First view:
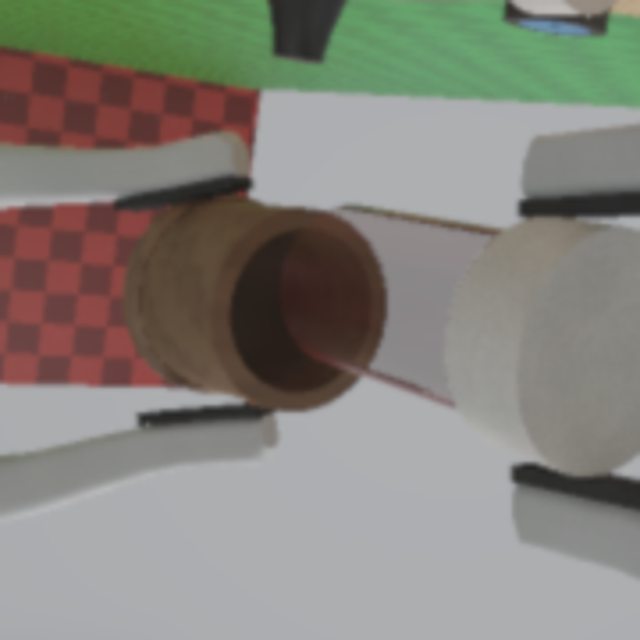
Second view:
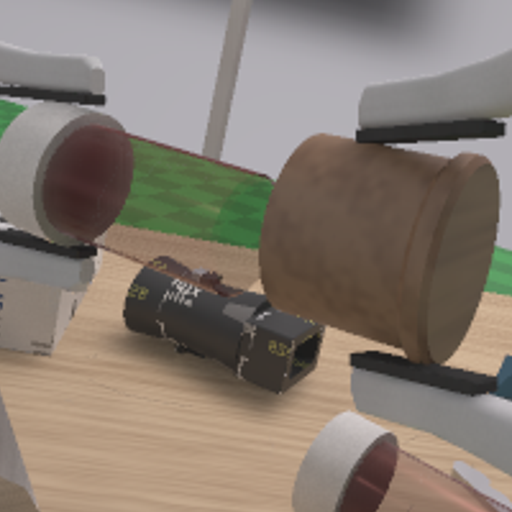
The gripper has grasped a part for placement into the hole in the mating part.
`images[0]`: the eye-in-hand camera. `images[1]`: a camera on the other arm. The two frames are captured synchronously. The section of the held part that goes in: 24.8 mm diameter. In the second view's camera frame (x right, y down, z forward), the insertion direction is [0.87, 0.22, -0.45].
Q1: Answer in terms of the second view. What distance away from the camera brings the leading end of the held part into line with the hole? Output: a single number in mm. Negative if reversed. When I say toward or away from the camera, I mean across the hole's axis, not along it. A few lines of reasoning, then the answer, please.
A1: The second view: leading end at [250, 237], hole at [308, 223]
The first view: leading end at [346, 284], hole at [304, 310]
Let g be the gap along the axis, d the offset away from the second view's camera, and s the offset downward in the second view
s ≈ 5.3 mm
In the second view it looks 10.0 mm out along the axis: 0.9 g - 0.44 d + 0.01 s = 10.0
In the first view it looks 5.5 mm out along the axis: 0.54 g + 0.78 d - 0.31 s = 5.5
Solving: g = 11.6 mm, d = 1.1 mm
Final answer: -1.1

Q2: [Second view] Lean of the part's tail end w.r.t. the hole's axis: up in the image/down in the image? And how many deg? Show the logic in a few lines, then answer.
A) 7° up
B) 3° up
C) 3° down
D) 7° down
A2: Leading end at [250, 237]
50 mm back along its center line: [62, 172]
If it were straight, that would be at [60, 185]
The difference has a component of 12.8 px up in the image
At about 4.56 px/mm, that's 12.8 / 4.56 = 2.8 mm
Its tail end leans asin(2.8 / 50) = 3° that way, so its leading end points down in the image
Final answer: B

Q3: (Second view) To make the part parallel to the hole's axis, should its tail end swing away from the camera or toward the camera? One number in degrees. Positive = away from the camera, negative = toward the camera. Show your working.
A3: Leading end at [250, 237]
50 mm back along its center line: [62, 172]
If it were straight, that would be at [60, 185]
The difference has a component of 1.7 px toward the camera
At about 3.29 px/mm, that's 1.7 / 3.29 = 0.5 mm
Its tail end leans asin(0.5 / 50) = 1° that way, so its leading end points away from the camera
Final answer: 1
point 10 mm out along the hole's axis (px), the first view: [338, 318]
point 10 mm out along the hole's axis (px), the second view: [262, 211]
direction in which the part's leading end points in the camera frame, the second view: [0.85, 0.28, -0.44]
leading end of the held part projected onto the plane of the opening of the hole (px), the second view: [303, 252]
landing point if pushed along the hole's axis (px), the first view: [305, 277]
